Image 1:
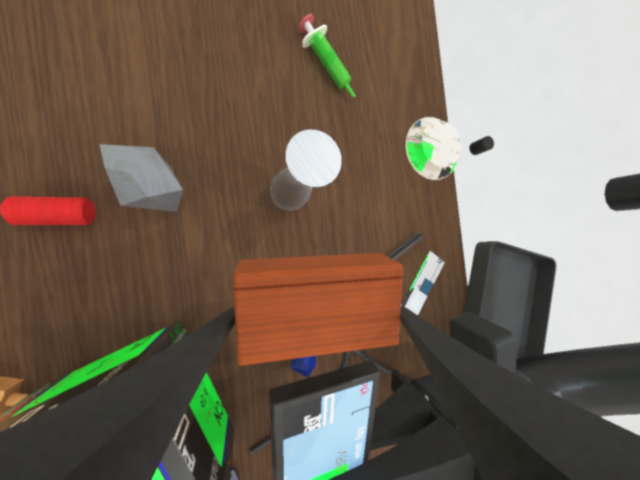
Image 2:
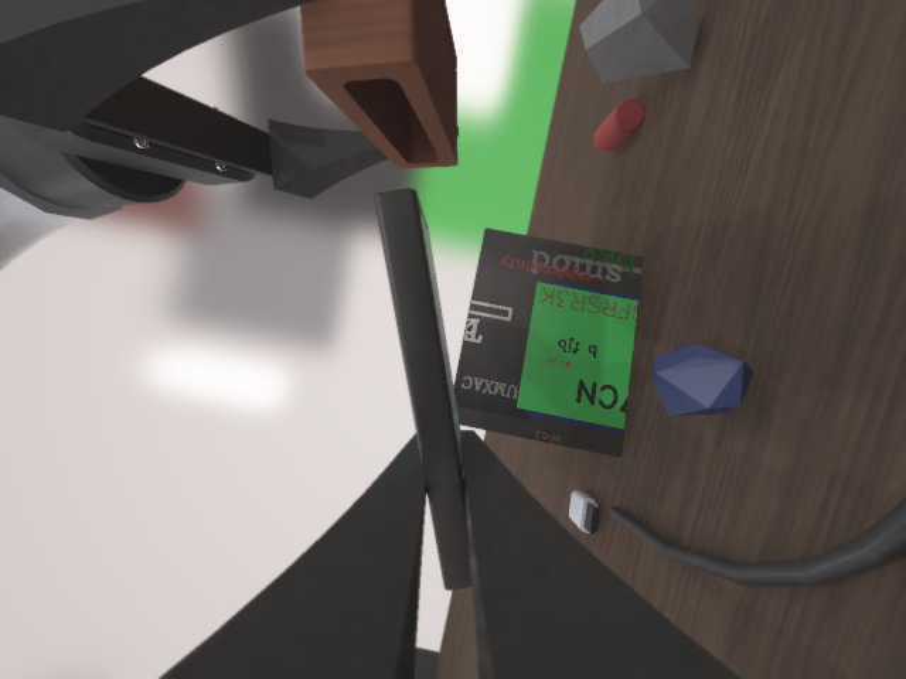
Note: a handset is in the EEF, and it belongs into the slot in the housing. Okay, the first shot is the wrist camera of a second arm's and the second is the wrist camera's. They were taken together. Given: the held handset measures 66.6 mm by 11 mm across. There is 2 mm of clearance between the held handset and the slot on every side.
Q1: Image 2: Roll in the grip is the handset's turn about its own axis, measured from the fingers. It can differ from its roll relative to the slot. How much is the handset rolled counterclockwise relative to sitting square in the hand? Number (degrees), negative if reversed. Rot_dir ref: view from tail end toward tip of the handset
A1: 0
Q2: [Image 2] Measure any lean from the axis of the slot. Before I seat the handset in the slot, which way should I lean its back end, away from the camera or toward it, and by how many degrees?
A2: Away from the camera, by 2 degrees.
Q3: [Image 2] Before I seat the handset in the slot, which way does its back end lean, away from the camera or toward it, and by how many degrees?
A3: Toward the camera, by 2 degrees.
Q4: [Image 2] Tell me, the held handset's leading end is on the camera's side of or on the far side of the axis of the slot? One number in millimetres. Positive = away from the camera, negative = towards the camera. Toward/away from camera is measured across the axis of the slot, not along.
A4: -5.9
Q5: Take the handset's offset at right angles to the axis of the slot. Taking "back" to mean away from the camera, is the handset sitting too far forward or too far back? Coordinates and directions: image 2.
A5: too far forward
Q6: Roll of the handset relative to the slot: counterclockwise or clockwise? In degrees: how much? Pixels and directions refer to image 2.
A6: clockwise, 9 degrees
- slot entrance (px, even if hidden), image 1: (318, 339)
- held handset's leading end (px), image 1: (327, 379)
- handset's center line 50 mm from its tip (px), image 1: (324, 439)
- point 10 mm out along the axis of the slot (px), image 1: (318, 355)
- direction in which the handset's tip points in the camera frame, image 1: [0.03, -0.95, -0.32]
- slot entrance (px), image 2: (404, 133)
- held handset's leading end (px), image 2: (407, 214)
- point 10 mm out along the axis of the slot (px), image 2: (405, 164)
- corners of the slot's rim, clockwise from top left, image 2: (338, 81), (396, 77), (442, 162), (408, 164)
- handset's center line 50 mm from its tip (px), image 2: (431, 356)
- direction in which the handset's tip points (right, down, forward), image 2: [-0.15, -0.98, -0.16]
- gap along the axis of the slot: 27.6 mm
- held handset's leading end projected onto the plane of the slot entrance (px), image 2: (405, 126)
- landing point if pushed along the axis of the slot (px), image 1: (327, 336)
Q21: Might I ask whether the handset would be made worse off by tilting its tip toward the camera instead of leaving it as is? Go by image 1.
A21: Yes
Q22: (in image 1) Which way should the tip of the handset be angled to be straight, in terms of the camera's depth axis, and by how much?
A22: Away from the camera, 8°
